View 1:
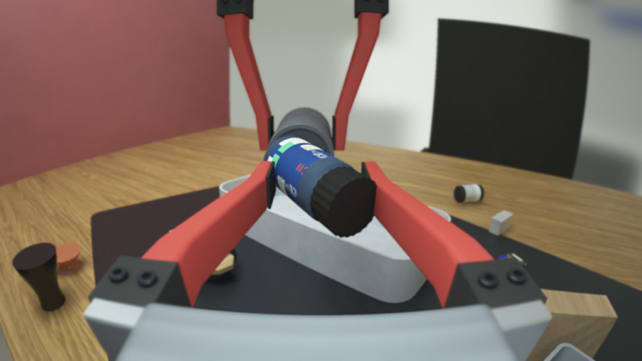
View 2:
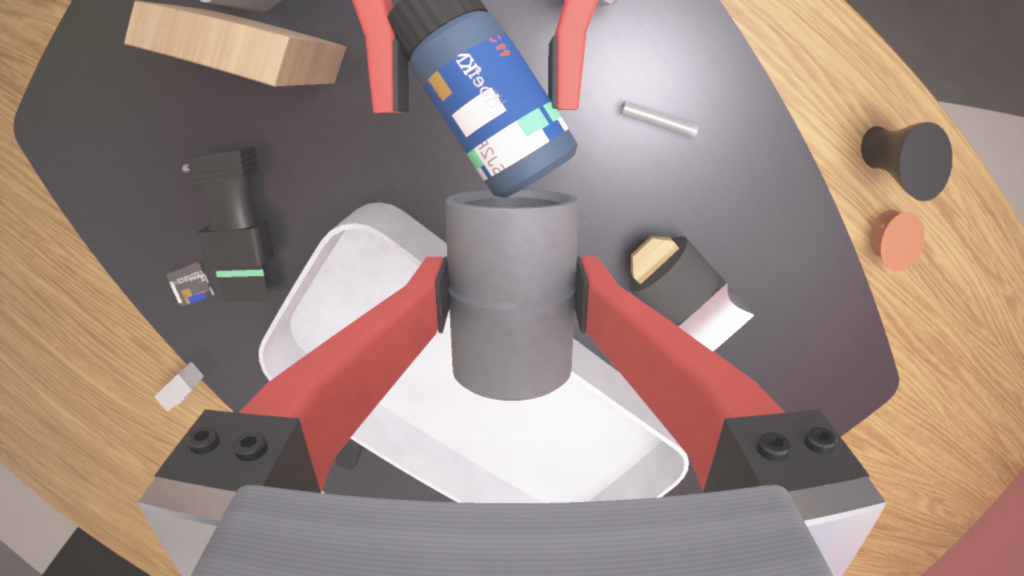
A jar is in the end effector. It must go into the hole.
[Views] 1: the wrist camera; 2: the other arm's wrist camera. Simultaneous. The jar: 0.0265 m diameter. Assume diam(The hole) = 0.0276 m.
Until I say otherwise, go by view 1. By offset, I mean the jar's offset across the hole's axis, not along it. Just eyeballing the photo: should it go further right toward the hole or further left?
It should go further right.

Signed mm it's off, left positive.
7.3 mm
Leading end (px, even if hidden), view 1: [285, 159]
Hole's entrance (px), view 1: [300, 157]
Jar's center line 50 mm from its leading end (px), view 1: [343, 200]
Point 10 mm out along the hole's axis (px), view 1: [299, 163]
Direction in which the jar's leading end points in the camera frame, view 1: [-0.54, -0.37, 0.76]
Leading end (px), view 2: [539, 175]
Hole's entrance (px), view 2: [512, 197]
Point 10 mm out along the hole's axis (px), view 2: [512, 161]
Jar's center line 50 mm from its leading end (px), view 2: [439, 22]
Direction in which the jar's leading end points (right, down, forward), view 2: [0.53, 0.81, 0.23]
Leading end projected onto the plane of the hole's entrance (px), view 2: [539, 198]
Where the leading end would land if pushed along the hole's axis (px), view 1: [286, 155]

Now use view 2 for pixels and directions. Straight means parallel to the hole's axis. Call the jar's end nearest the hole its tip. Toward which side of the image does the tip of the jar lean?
Right

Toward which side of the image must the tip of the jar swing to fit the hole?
Left
